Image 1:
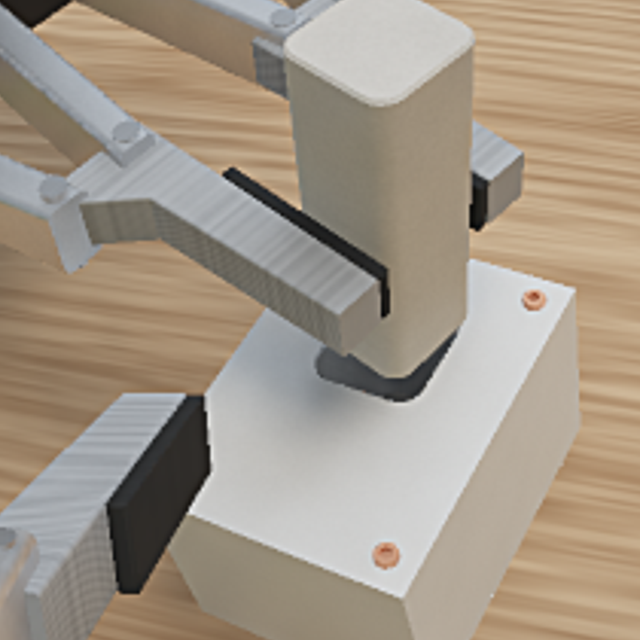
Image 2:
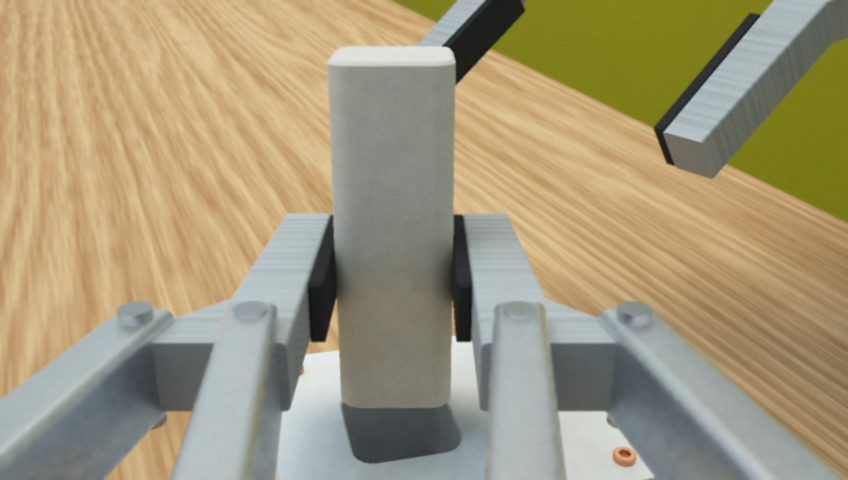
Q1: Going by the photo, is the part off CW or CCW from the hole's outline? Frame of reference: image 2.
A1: It's off 14° CW.
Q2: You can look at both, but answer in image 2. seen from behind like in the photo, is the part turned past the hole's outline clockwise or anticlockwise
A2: clockwise
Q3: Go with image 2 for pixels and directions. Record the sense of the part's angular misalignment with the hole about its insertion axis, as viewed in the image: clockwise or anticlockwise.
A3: clockwise
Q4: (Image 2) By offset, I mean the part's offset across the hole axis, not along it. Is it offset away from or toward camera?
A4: Away
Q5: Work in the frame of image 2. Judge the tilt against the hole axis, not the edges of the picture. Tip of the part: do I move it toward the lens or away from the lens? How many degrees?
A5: Away from the lens, 7°
